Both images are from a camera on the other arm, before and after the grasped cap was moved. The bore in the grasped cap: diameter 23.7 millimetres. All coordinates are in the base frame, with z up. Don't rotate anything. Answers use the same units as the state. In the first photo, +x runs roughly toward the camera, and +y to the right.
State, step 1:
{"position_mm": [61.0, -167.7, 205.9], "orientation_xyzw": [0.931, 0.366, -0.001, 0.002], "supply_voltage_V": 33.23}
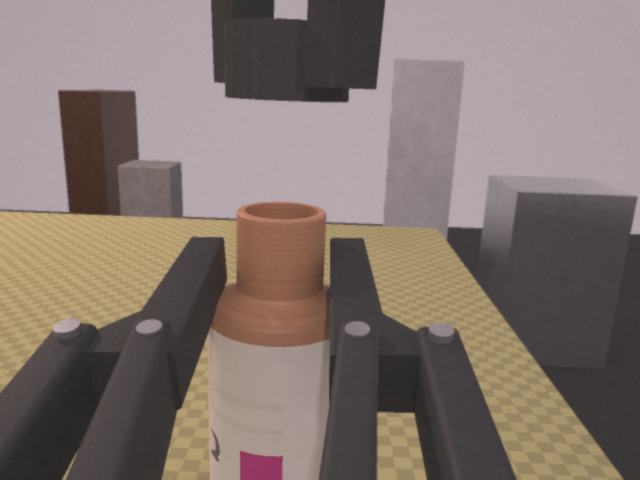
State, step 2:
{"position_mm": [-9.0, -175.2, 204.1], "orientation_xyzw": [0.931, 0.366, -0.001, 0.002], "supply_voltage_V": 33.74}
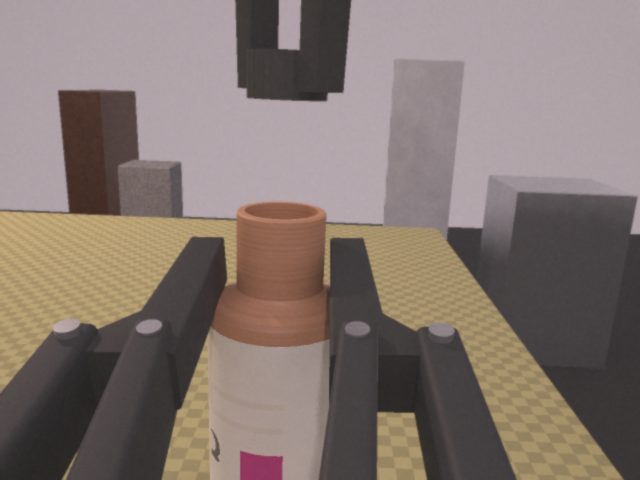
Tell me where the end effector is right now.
[-9.0, -175.2, 204.1]
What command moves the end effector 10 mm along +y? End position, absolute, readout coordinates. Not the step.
[-9.0, -165.2, 204.1]
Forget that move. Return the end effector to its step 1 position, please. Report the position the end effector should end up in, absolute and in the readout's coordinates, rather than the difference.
[61.0, -167.7, 205.9]
